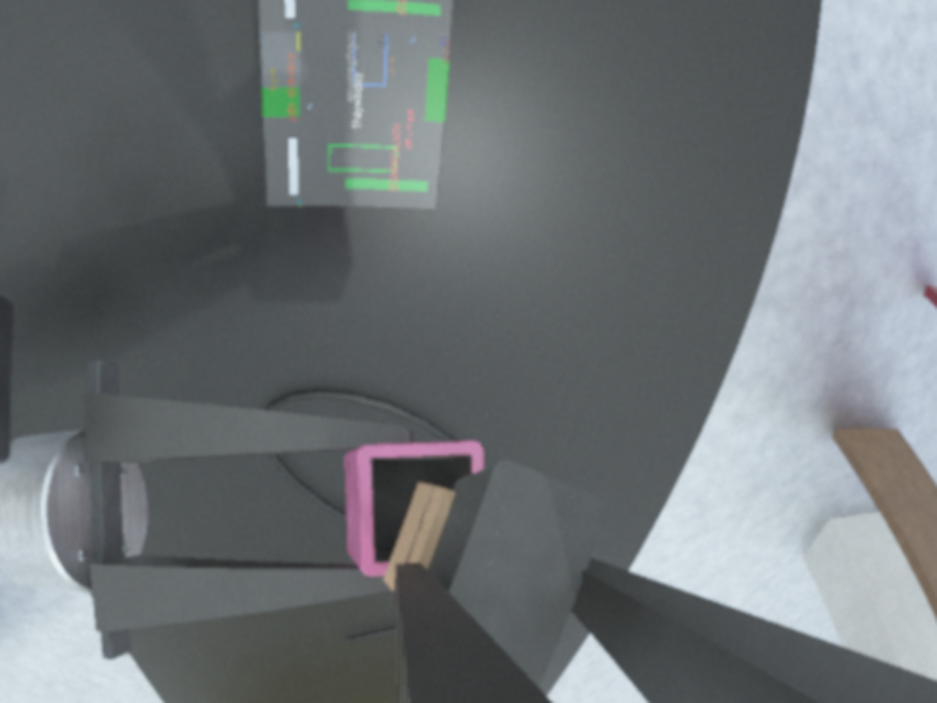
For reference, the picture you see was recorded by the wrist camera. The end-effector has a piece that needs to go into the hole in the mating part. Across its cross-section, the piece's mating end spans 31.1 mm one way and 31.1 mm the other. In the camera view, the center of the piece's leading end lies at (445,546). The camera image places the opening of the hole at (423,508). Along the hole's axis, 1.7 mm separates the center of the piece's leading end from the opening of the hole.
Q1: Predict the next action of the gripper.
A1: Swing the piece's rear end 3.1° up in the image, pivoting on its tip. Turn it 21.7° counterclockwise, as seen from its rear end. Shift the piece 7 mm left and 12 mm up in the image. Then push it straight in.
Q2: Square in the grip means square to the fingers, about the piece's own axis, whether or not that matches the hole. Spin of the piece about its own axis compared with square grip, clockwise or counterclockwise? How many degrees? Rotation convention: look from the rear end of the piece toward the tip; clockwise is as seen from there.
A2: Clockwise, 21.7°
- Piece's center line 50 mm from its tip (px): (507,581)
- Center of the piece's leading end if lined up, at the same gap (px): (425,508)
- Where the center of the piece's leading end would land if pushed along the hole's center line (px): (444,545)
